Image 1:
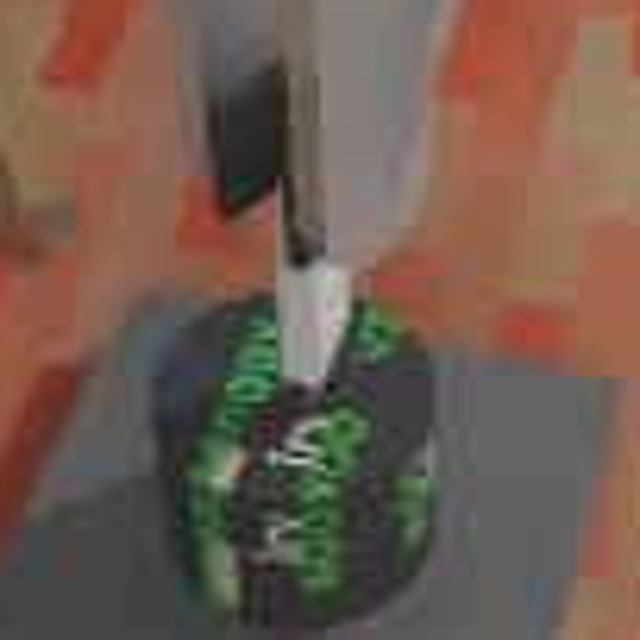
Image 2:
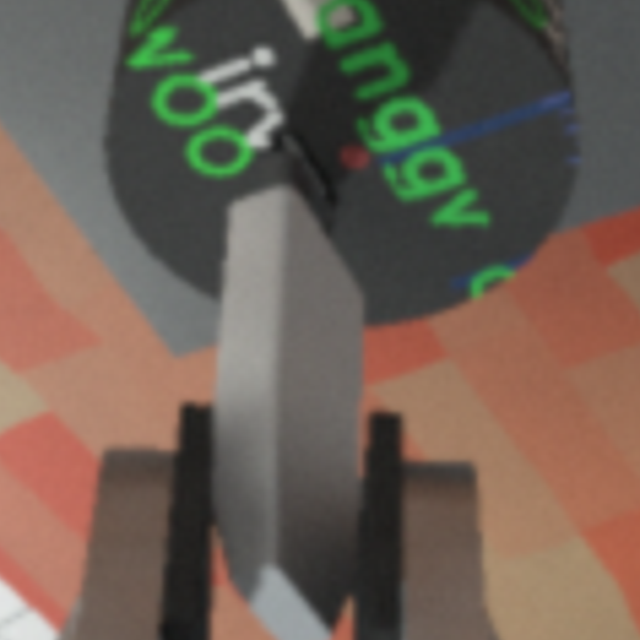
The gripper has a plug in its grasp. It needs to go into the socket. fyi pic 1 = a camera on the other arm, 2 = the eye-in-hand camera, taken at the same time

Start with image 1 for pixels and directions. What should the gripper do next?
It's lined up and straight, so slide it straight in.
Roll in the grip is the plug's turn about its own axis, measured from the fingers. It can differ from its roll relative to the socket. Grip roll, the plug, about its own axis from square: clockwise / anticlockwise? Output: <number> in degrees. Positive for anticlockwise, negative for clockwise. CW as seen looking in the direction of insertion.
28
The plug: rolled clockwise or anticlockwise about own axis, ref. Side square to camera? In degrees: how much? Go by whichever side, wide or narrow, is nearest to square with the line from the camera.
Unclear from this view: probably between 39° clockwise and 9° clockwise. A closer look or another angle would help.
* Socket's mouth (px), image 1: [317, 394]
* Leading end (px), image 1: [317, 385]
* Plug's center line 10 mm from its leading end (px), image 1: [314, 329]
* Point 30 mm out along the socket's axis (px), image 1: [308, 218]
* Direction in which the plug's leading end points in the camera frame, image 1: [0.00, 0.68, 0.73]
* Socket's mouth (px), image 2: [304, 173]
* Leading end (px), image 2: [302, 187]
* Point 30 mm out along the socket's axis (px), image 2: [291, 473]
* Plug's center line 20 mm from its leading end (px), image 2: [292, 381]
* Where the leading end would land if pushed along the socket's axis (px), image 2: [302, 173]
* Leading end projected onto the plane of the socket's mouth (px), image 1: [317, 394]
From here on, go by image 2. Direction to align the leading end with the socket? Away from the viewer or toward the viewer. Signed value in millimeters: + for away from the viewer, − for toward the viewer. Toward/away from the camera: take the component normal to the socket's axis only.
0.0
